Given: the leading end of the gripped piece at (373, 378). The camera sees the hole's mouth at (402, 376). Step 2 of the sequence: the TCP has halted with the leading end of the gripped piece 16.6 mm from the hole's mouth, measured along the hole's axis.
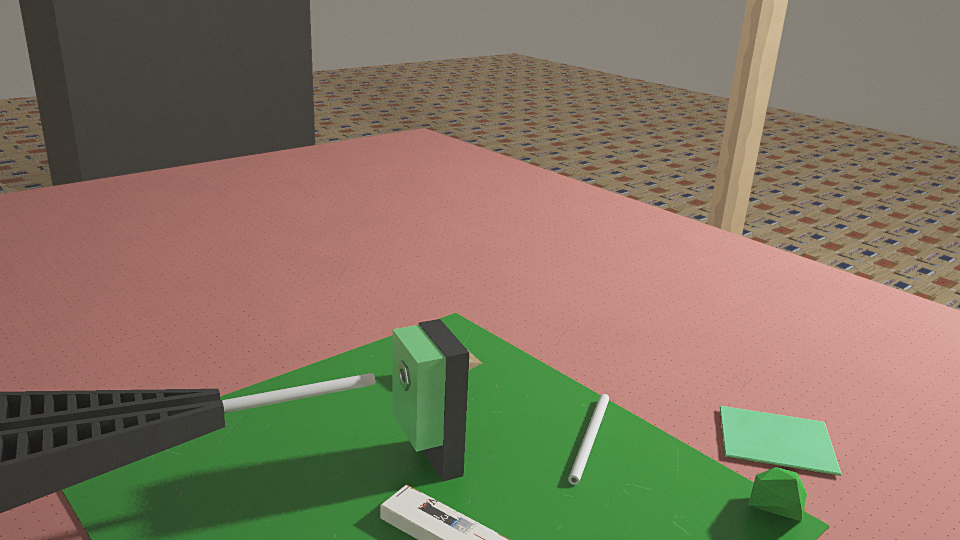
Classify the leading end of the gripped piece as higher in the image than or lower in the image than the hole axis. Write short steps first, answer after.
Tip at (373, 378), hole at (402, 376)
Gap along the axis ≈ 16.6 mm
Pushed straight in, it lands at (400, 373)
Its miss has a component of 2.9 px up in the image
Scale that way ≈ 1.72 px/mm
Offset = 2.9 / 1.72 = 1.7 mm
Final answer: higher

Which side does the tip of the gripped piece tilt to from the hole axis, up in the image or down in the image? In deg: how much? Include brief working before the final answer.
Tip at (373, 378)
50 mm back along its center line: (286, 395)
If it were straight, that would be at (286, 396)
The difference has a component of 1.0 px up in the image
At about 1.83 px/mm, that's 1.0 / 1.83 = 0.5 mm
Its back end leans asin(0.5 / 50) = 1° that way, so its tip points down in the image
Final answer: 1 degree down

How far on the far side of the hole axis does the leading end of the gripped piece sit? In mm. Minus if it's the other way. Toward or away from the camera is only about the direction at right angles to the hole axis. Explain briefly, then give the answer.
Tip at (373, 378), hole at (402, 376)
Gap along the axis ≈ 16.6 mm
Pushed straight in, it lands at (400, 373)
Its miss has a component of 1.5 px away from the camera
Scale that way ≈ 0.51 px/mm
Offset = 1.5 / 0.51 = 2.9 mm
Final answer: 2.9

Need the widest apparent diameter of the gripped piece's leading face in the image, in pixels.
12

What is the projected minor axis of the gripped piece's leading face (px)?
3

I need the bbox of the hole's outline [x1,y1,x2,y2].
[400, 369, 404, 382]

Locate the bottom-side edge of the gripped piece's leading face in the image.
(374, 384)

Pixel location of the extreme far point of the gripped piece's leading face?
(371, 379)

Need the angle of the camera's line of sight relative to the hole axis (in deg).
73

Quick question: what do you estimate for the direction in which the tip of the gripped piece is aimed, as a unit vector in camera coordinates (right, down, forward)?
[0.90, -0.12, 0.42]

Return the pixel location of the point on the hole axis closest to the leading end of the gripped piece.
(375, 381)

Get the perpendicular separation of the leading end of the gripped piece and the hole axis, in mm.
3.3
